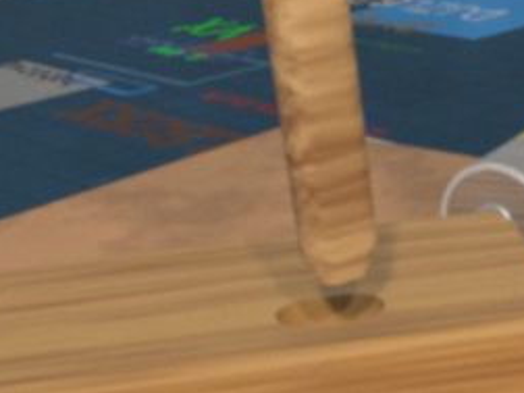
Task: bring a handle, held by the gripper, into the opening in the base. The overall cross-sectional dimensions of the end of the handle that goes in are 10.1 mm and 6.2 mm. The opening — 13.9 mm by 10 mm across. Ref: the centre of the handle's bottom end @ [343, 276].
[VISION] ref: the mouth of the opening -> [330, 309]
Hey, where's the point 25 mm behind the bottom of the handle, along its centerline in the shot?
[315, 71]
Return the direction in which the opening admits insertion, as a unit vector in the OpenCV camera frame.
[0.08, 0.91, 0.41]
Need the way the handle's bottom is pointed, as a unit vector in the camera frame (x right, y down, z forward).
[0.10, 0.90, 0.41]
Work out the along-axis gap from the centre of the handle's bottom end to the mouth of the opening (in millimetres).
6.6 mm
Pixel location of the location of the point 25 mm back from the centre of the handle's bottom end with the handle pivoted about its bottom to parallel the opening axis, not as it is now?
[320, 71]
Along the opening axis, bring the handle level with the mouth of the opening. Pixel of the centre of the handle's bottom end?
[348, 327]
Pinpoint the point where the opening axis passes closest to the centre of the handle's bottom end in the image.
[324, 260]
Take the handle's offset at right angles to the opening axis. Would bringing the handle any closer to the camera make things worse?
Yes
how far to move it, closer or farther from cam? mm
farther, 6.7 mm
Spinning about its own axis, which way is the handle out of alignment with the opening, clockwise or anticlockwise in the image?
It's out anticlockwise.
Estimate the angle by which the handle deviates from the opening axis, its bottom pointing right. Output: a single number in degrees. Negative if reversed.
1
